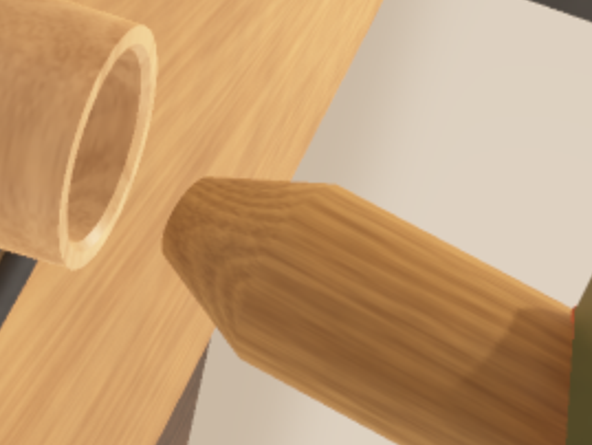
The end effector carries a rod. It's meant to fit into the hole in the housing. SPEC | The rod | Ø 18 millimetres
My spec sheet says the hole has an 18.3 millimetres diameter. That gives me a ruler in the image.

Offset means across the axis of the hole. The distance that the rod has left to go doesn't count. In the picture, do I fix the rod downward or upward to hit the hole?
Fix it upward in the picture.
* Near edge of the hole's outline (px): (83, 138)

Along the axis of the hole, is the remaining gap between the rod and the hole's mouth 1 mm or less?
No
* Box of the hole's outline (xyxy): [70, 51, 148, 244]
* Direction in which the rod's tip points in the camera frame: [-0.88, -0.47, 0.07]
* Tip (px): (189, 218)
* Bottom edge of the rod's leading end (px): (168, 258)

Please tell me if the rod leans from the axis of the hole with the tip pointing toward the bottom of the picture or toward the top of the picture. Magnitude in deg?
Up, 11 degrees

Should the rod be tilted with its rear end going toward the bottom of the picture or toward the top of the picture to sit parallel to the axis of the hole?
Up
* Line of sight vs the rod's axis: 68 degrees
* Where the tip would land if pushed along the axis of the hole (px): (97, 189)
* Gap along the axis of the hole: 8.5 mm
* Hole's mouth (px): (111, 149)

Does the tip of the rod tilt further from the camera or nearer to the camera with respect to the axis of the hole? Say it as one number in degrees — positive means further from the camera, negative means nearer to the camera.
12

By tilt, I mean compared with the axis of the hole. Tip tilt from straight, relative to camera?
12° away from the camera.
